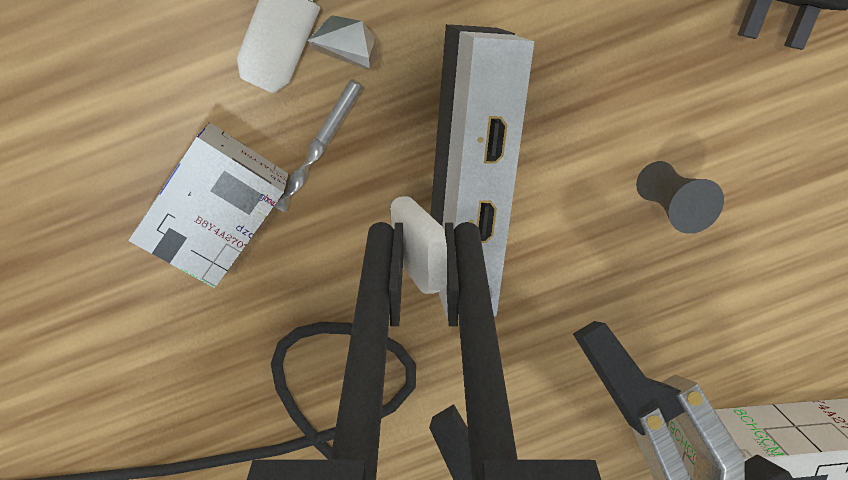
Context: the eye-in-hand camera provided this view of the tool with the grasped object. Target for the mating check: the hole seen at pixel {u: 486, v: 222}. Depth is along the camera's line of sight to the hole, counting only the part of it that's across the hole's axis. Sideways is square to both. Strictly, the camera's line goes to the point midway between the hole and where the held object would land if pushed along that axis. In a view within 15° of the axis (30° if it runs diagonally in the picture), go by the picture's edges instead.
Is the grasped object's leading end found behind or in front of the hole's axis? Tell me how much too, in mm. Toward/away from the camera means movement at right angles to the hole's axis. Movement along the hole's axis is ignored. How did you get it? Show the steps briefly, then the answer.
Tip at (396, 219), hole at (486, 222)
Gap along the axis ≈ 6.0 mm
Pushed straight in, it lands at (395, 213)
Its miss has a component of 44.3 px toward the viewer
Scale that way ≈ 2.61 px/mm
Offset = 44.3 / 2.61 = 17.0 mm
Final answer: 17.0 mm in front
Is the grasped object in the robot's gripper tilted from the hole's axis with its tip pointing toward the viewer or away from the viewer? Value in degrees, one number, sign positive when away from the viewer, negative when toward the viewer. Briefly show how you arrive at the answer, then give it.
If it were straight, the grasped object would be seen about 22° from end-on
It's seen about 21° from end-on
Its rear end leans 22 - 21 = 1° toward the viewer, so its tip points away from the viewer
Final answer: 1
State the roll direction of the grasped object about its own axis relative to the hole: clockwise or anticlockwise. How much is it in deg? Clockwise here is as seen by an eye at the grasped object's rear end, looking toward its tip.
5° anticlockwise
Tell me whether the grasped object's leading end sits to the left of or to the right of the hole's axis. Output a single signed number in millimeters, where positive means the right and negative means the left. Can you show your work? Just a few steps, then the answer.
Tip at (396, 219), hole at (486, 222)
Gap along the axis ≈ 6.0 mm
Pushed straight in, it lands at (395, 213)
Its miss has a component of 79.8 px to the left
Scale that way ≈ 2.85 px/mm
Offset = 79.8 / 2.85 = 28.0 mm
Final answer: -28.0
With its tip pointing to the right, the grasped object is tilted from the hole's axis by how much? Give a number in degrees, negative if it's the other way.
-10
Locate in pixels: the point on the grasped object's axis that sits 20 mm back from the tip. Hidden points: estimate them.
(412, 237)
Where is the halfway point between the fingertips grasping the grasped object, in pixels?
(424, 239)
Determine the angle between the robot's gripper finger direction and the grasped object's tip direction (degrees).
20
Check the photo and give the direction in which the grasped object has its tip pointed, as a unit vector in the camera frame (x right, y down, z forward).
[-0.28, -0.31, 0.91]
